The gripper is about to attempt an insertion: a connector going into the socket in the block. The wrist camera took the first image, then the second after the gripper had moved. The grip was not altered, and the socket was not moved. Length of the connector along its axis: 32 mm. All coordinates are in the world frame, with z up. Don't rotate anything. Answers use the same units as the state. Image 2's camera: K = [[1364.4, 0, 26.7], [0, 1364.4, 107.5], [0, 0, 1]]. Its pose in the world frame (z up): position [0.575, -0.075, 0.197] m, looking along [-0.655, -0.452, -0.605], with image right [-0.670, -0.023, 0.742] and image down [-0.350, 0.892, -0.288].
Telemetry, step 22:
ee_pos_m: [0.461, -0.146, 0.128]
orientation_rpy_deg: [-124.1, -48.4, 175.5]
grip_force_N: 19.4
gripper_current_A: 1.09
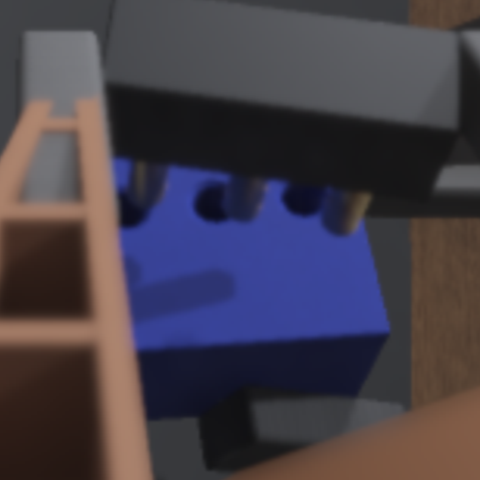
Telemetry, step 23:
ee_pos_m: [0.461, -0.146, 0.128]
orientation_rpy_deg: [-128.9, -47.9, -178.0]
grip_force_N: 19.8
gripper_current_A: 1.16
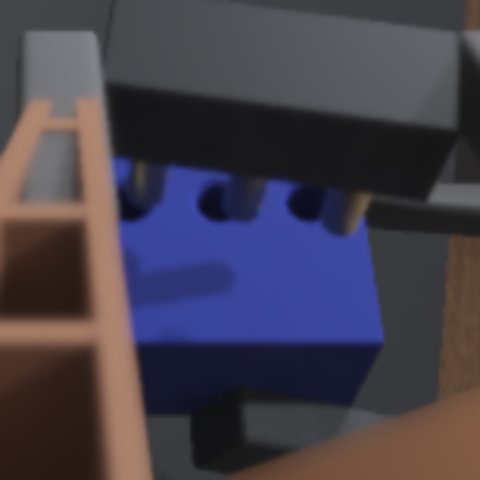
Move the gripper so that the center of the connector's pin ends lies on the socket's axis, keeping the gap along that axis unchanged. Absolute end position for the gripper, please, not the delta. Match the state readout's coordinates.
[0.461, -0.153, 0.126]
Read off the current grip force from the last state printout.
19.8 N
